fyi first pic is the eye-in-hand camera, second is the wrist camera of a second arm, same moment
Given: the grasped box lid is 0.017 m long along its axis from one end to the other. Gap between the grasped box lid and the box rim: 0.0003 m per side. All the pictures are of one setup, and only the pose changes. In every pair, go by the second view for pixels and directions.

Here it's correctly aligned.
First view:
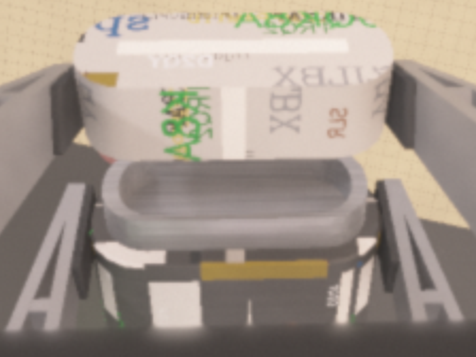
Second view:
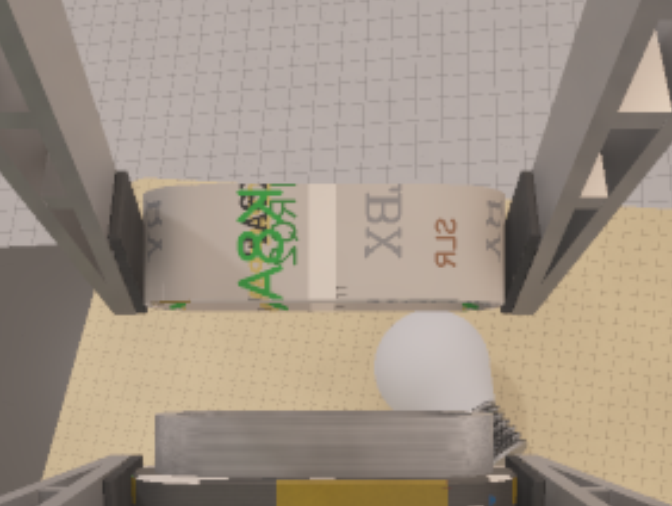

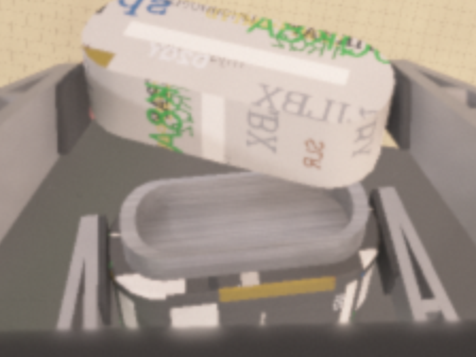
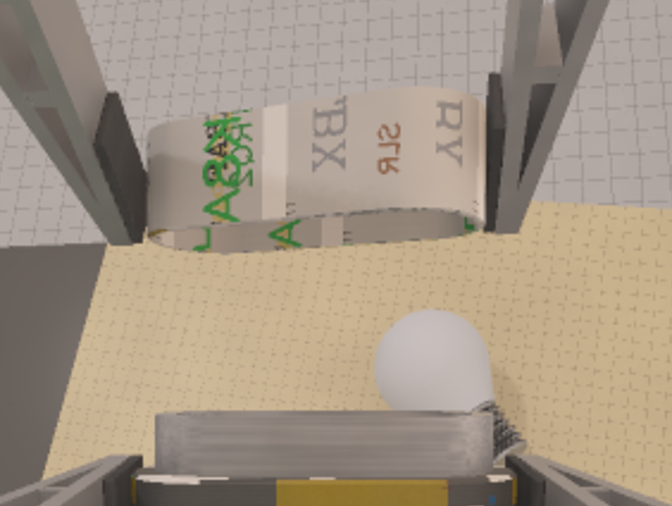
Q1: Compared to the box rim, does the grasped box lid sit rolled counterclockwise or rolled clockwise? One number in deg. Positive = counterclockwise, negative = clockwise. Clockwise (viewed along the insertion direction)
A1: -24
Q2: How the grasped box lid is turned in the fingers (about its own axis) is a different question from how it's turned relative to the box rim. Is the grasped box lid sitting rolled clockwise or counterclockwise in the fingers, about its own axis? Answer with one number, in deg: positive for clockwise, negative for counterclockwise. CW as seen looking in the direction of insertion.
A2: 18
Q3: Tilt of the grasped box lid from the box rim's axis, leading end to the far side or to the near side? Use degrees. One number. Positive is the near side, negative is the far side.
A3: 3
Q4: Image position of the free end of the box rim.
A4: [324, 413]
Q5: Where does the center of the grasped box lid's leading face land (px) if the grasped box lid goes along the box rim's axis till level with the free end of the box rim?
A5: [307, 412]
